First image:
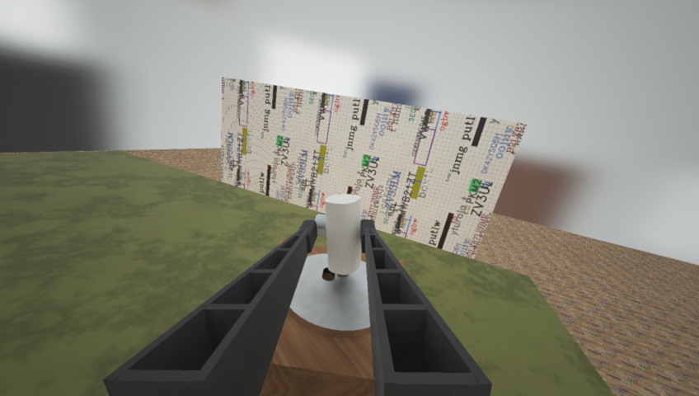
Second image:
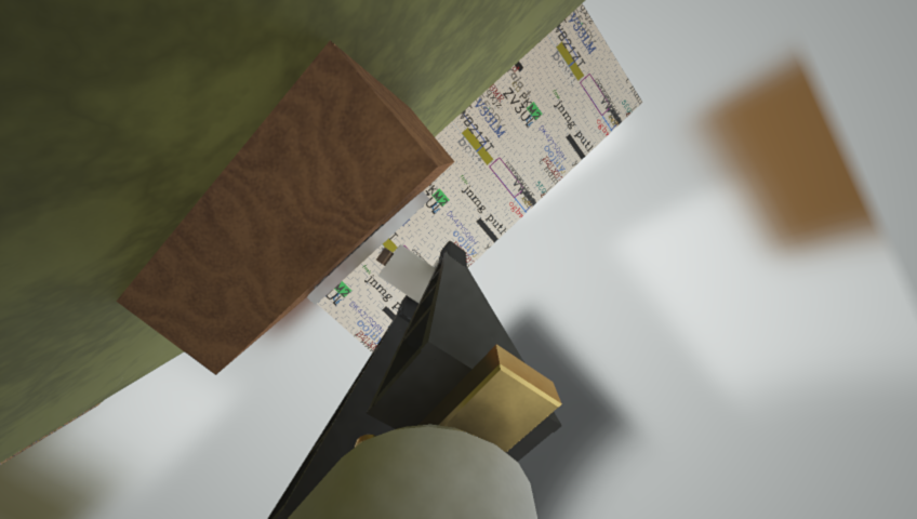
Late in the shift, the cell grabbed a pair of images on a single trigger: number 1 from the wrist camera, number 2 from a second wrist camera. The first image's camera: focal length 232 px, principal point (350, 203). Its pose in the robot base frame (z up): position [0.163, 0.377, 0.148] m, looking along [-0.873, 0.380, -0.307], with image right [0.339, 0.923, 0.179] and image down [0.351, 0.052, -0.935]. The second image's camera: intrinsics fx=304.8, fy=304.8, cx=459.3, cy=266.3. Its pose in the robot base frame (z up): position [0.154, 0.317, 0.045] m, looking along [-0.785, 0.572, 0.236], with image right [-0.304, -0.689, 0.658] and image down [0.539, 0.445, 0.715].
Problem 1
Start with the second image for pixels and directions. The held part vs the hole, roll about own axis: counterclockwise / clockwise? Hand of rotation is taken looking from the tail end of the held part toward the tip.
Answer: clockwise
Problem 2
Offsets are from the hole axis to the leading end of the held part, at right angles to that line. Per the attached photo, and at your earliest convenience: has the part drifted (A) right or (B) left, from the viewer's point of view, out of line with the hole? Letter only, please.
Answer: B
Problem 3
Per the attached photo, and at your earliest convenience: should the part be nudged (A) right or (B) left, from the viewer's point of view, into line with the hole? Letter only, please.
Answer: A
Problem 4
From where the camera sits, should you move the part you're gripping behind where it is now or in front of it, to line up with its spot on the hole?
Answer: In front
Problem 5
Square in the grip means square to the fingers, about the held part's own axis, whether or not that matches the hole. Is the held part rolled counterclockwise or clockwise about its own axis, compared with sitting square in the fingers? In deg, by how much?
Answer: clockwise, 20°
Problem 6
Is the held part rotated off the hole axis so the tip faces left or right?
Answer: left
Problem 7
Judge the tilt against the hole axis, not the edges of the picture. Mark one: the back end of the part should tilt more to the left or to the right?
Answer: left
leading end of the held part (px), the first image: (344, 272)
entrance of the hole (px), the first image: (328, 273)
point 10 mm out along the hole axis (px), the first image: (330, 262)
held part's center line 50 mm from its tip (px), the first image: (343, 205)
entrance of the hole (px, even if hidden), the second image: (389, 235)
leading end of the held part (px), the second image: (380, 253)
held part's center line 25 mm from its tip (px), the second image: (418, 279)
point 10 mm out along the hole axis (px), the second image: (402, 249)
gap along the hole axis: 3.6 mm
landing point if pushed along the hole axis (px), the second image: (375, 248)
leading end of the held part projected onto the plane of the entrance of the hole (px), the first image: (344, 276)
